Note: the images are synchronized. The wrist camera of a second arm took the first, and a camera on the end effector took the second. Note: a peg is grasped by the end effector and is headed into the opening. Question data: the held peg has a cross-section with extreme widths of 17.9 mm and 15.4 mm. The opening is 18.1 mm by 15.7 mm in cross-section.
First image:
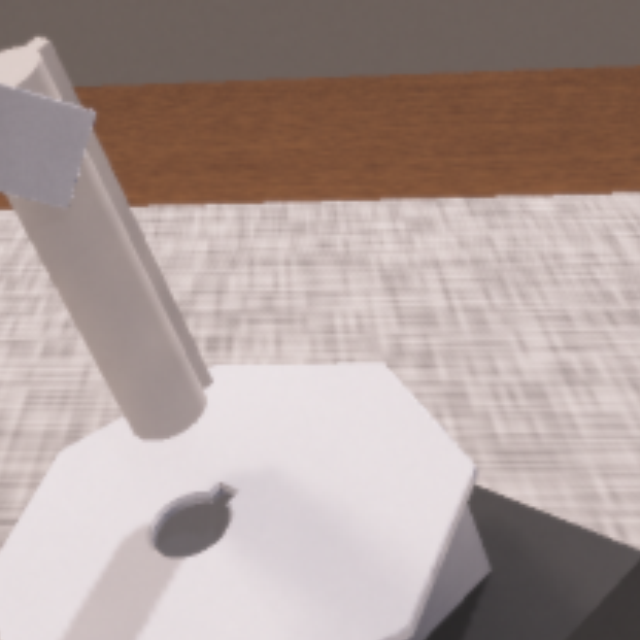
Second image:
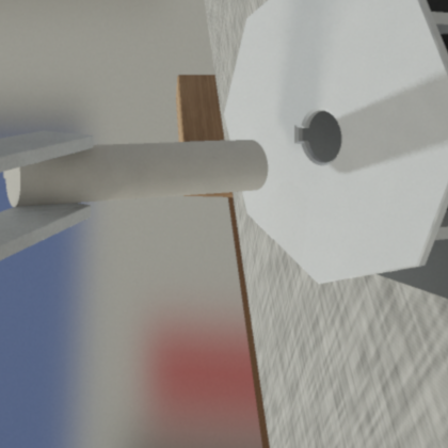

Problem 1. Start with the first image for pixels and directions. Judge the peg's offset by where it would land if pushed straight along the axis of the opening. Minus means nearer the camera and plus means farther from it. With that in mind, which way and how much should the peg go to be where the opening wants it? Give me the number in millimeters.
-13 mm
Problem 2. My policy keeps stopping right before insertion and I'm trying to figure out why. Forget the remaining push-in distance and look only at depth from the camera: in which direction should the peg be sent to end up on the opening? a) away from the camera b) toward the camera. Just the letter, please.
b
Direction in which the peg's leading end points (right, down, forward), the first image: [0.42, 0.68, 0.59]
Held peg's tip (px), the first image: (168,412)
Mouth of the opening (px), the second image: (320,136)
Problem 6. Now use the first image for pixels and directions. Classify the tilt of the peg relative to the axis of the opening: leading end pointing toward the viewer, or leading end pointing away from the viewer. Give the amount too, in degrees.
0.7° toward
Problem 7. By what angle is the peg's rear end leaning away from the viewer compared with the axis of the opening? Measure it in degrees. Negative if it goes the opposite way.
0.7
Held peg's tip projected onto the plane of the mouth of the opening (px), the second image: (294,163)
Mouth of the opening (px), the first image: (189,524)
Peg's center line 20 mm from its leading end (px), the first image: (127,332)
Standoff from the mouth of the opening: 16 mm
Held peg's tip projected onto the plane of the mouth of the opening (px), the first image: (198,471)
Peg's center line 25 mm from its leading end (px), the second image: (180,168)
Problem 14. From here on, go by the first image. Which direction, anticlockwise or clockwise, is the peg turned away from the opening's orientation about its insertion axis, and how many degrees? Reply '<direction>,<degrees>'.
clockwise,3.9
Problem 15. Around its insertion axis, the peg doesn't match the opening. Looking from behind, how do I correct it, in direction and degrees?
Counter-clockwise by 3.9°
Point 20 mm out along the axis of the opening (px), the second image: (264,137)
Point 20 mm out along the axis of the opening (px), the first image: (150,449)
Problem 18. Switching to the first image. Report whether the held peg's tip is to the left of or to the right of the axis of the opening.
Right
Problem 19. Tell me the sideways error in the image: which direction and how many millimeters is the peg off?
Right, 6 mm
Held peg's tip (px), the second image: (252,164)
